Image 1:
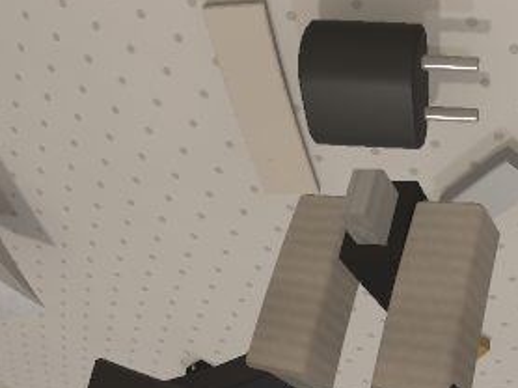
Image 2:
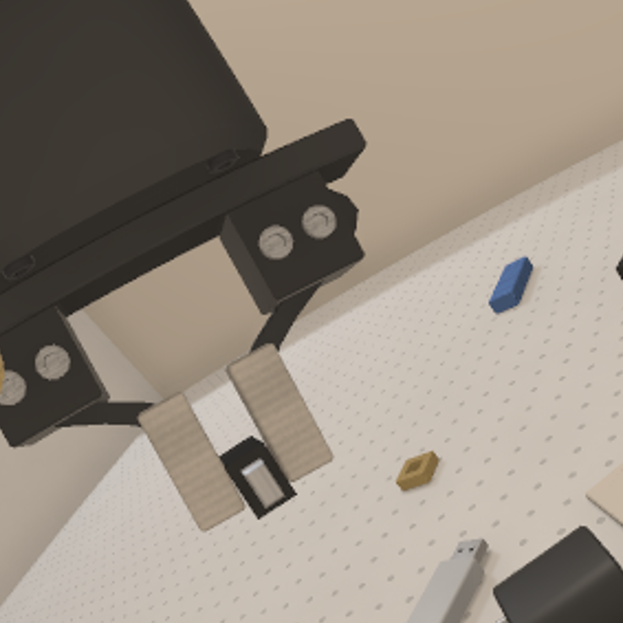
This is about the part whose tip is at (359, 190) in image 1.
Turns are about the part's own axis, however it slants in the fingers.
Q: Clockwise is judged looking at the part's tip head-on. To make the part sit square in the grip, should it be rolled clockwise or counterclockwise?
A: Clockwise
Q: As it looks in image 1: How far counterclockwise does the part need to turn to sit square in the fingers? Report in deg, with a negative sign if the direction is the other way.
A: -5
